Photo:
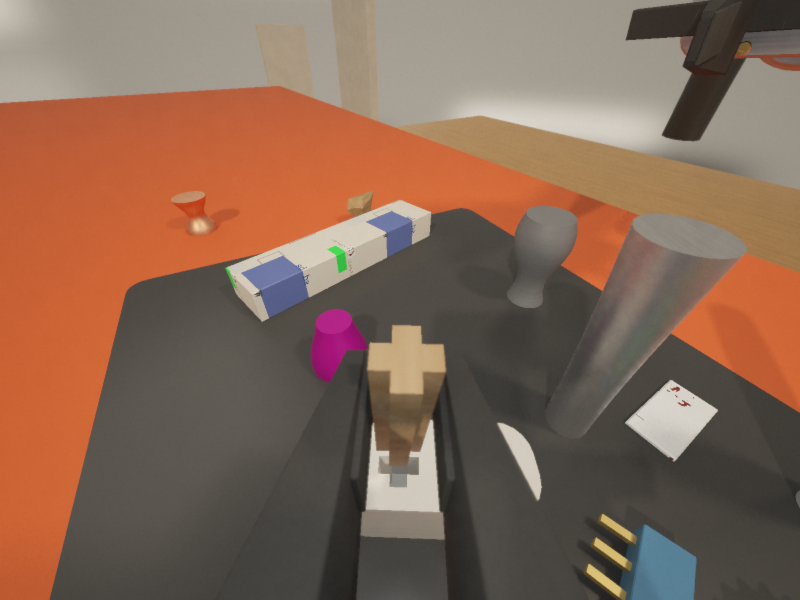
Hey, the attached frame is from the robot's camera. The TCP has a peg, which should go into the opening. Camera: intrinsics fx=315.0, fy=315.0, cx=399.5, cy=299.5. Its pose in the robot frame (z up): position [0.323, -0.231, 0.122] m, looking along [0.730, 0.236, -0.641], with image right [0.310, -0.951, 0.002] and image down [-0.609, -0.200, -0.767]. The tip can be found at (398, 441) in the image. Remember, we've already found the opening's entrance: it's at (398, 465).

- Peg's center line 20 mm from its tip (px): (400, 416)
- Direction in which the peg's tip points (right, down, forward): [-0.03, 0.63, 0.78]
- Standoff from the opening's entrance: 14.1 mm
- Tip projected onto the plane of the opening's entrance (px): (398, 464)
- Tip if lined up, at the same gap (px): (398, 442)
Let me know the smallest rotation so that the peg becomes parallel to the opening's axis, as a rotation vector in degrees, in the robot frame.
[-5, 10, 0]
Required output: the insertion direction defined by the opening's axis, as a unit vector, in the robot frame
[0.00, 0.00, -1.00]
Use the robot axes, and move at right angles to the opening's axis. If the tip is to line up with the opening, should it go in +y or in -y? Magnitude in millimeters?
-y, 0.1 mm
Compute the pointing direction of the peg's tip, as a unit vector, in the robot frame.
[0.17, 0.09, -0.98]
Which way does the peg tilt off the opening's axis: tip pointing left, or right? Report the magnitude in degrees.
Left, 2°
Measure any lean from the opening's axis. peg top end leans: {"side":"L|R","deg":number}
{"side":"R","deg":2}
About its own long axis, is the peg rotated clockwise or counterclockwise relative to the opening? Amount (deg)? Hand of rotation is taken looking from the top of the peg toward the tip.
Counterclockwise, 1°
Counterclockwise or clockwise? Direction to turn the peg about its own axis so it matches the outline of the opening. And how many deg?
Clockwise, 1°
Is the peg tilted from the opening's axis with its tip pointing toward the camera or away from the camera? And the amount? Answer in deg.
Away, 11°
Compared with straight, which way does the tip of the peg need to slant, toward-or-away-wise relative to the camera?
Toward the camera
